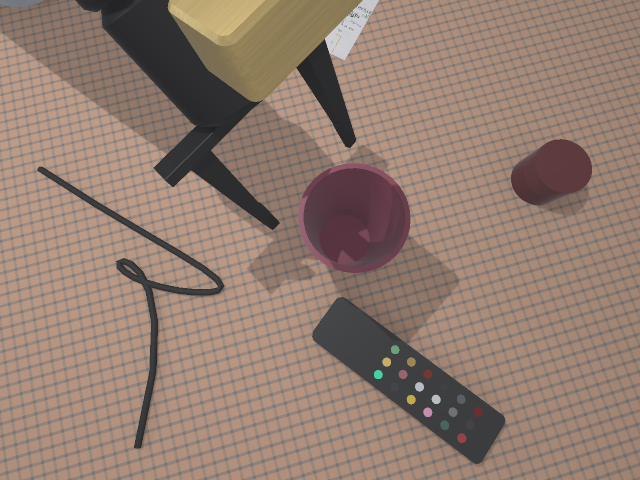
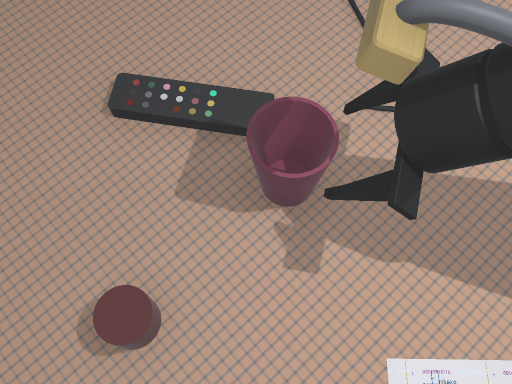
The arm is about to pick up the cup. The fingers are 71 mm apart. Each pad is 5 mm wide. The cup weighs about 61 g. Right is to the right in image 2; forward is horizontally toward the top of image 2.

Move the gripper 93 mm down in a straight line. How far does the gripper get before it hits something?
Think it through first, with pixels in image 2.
Path of the gripper's tip: (336, 150) to (322, 194)
Height above the table: 83 mm to -10 mm
After 83 mm, a finger hits the table at (333, 158).
Answer: About 83 mm
